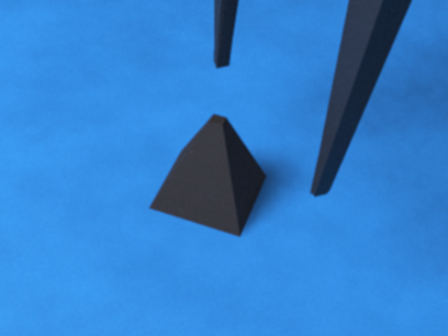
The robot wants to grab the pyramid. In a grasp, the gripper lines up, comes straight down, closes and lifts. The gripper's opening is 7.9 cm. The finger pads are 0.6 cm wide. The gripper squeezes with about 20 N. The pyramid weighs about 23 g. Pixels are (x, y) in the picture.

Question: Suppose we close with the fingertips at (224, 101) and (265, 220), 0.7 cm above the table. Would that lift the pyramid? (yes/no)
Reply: no
